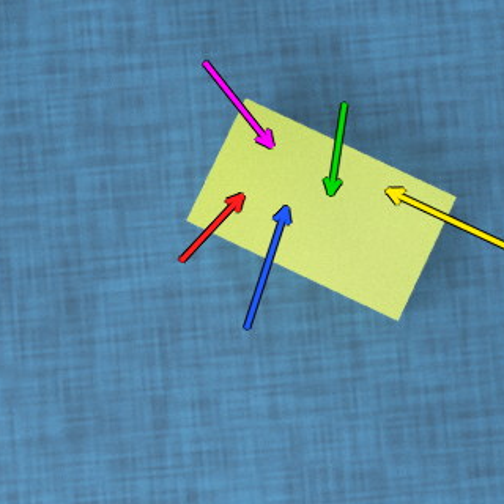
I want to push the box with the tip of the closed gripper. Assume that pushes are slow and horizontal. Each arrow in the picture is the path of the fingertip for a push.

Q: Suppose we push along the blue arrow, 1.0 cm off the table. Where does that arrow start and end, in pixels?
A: From (246, 327) to (285, 208)

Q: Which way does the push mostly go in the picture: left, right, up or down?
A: up

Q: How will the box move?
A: It slides, and turns clockwise by about 25° (seen from above).
